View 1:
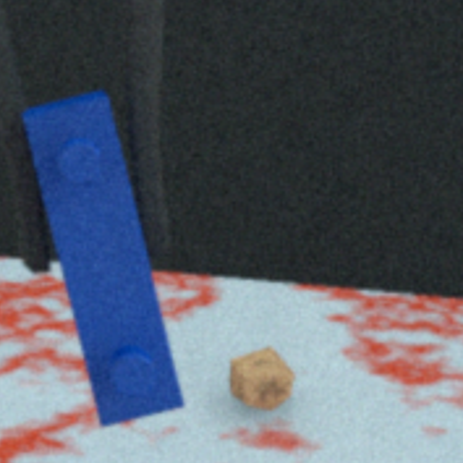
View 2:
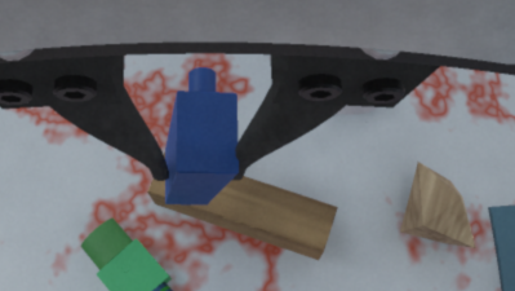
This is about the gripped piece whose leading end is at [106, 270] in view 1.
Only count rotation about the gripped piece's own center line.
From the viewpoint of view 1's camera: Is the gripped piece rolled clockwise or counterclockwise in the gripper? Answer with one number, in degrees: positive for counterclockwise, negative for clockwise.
7

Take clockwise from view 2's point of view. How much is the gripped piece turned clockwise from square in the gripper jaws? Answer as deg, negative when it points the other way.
7

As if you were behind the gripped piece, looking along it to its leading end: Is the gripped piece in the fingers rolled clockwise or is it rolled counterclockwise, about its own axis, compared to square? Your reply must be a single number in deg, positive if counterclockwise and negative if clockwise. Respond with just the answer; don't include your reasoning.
-7

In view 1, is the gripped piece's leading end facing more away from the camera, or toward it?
Toward
